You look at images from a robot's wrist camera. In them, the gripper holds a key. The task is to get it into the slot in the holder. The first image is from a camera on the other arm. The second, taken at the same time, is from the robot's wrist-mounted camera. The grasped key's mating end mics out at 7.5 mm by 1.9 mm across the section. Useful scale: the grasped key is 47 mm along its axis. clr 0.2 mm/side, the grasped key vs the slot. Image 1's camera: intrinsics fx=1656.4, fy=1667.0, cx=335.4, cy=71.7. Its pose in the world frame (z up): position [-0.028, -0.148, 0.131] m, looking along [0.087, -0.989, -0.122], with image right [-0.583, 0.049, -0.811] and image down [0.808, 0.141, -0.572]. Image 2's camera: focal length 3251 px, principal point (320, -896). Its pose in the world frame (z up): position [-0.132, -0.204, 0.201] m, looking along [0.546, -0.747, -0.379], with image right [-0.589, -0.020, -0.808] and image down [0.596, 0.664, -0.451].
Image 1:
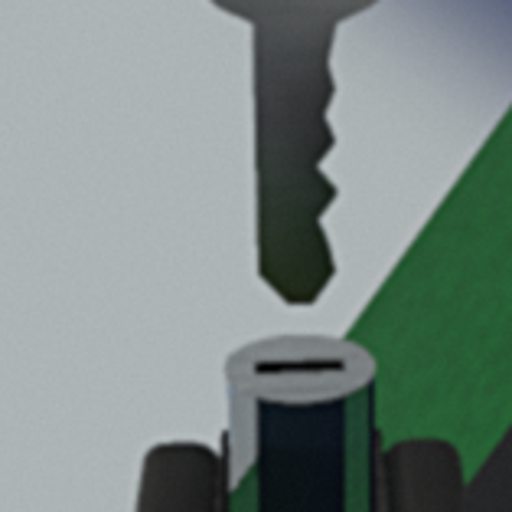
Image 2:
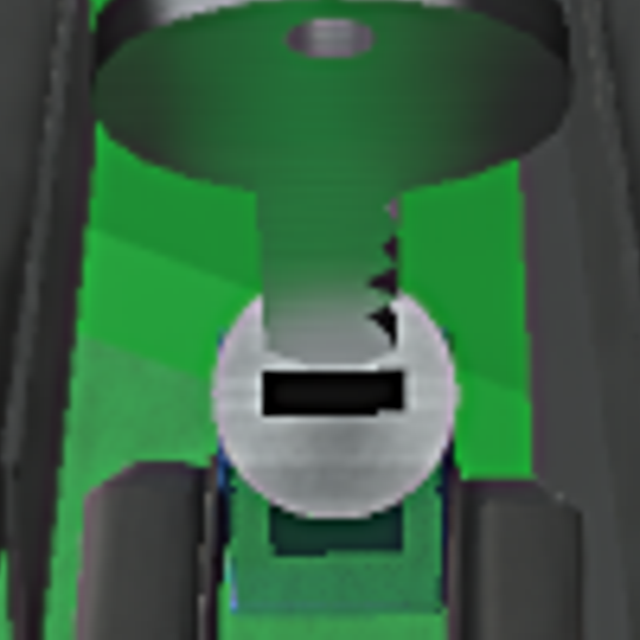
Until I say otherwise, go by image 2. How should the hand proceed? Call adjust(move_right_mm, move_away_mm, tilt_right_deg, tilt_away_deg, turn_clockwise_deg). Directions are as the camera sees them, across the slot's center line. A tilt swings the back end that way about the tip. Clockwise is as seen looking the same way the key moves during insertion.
adjust(-0.1, 0.0, 0, 0, 0)

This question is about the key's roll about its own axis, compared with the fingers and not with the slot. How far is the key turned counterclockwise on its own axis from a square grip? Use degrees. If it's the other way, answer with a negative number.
0
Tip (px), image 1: (300, 300)
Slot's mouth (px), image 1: (299, 366)
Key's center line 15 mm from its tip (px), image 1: (298, 137)
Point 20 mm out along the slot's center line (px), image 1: (297, 152)
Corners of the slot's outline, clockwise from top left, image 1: (254, 362), (343, 359), (345, 371), (255, 374)
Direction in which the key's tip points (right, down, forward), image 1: [0.01, 0.96, 0.28]
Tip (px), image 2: (336, 350)
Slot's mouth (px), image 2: (334, 392)
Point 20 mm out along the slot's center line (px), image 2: (332, 255)
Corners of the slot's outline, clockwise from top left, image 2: (262, 371), (406, 369), (407, 414), (262, 416)
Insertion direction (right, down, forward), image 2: [0.01, 0.65, 0.76]
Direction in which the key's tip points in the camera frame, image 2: [0.01, 0.65, 0.76]
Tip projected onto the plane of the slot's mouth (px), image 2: (336, 392)
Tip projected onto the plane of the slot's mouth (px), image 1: (301, 366)
